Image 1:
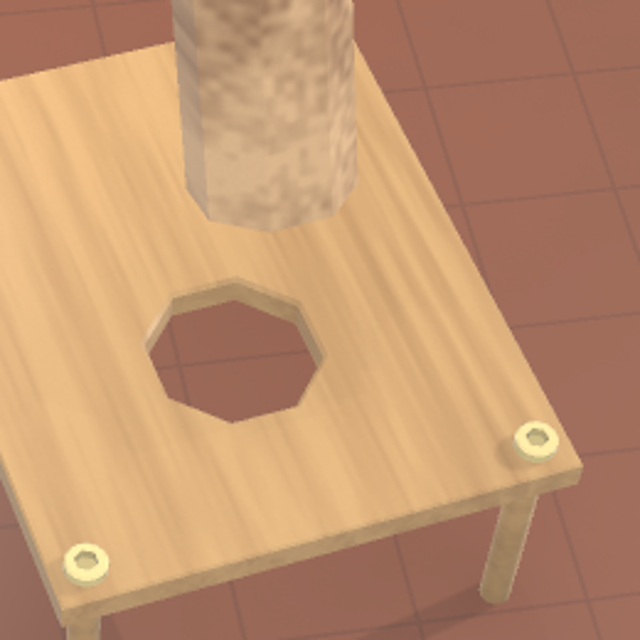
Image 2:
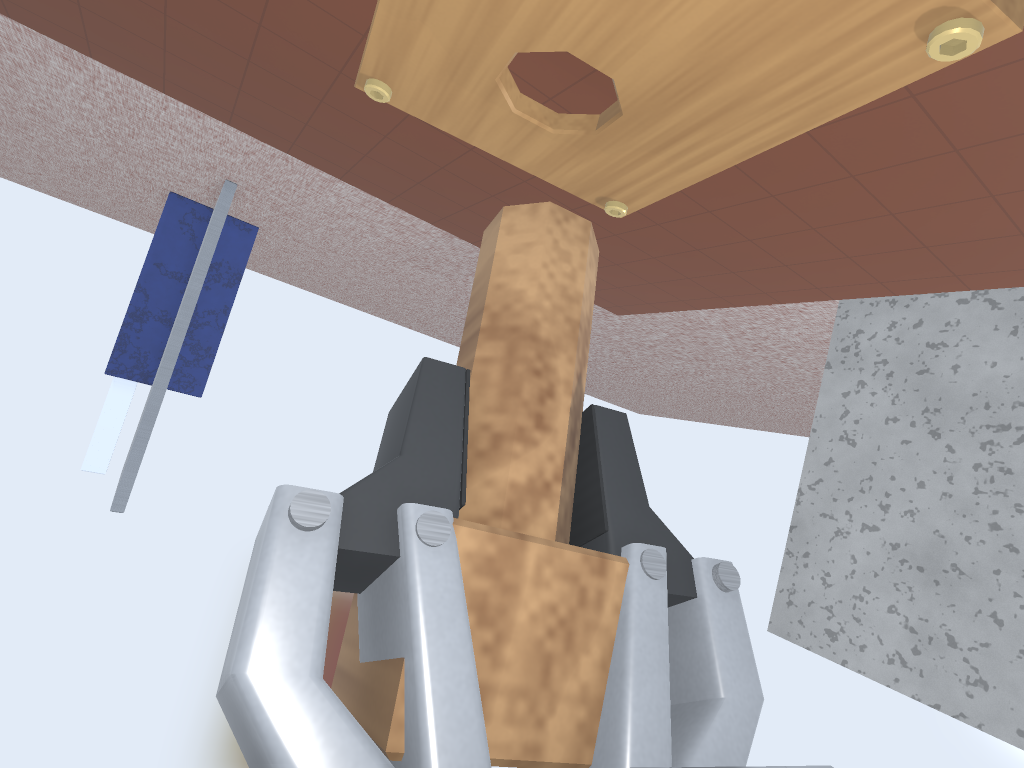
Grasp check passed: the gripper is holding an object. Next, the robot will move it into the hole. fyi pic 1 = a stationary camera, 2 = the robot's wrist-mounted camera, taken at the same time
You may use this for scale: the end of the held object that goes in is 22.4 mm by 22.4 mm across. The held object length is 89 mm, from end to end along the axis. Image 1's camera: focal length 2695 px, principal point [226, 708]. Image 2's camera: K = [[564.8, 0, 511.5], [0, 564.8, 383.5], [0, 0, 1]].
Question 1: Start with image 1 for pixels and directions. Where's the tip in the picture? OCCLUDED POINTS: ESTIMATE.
[271, 186]
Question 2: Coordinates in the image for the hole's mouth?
[234, 349]
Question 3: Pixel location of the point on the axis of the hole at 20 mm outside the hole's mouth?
[244, 261]
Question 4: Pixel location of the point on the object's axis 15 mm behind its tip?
[266, 91]
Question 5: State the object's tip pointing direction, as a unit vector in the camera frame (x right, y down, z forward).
[0.06, 0.74, 0.67]
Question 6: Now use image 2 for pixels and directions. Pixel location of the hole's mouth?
[559, 97]
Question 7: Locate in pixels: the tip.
[541, 241]
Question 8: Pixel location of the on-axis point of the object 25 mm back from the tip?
[525, 348]
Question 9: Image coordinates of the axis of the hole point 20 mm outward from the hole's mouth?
[534, 183]
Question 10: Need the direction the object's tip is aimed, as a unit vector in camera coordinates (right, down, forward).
[0.15, -0.91, 0.39]
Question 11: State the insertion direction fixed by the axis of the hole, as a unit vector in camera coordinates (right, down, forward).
[0.27, -0.96, 0.11]
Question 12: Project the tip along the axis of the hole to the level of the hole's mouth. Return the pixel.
[581, 101]
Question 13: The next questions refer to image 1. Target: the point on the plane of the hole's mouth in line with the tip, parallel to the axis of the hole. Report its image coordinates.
[254, 330]
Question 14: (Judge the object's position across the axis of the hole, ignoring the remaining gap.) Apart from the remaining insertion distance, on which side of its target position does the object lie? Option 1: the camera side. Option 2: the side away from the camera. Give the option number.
2
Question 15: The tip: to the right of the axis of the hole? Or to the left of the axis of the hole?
Right
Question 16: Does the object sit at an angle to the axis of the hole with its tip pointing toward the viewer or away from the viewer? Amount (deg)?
16° toward
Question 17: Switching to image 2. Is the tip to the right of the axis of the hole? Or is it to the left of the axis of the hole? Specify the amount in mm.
5 mm right
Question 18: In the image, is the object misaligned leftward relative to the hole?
No
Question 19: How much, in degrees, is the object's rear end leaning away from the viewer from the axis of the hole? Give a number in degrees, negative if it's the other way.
-17
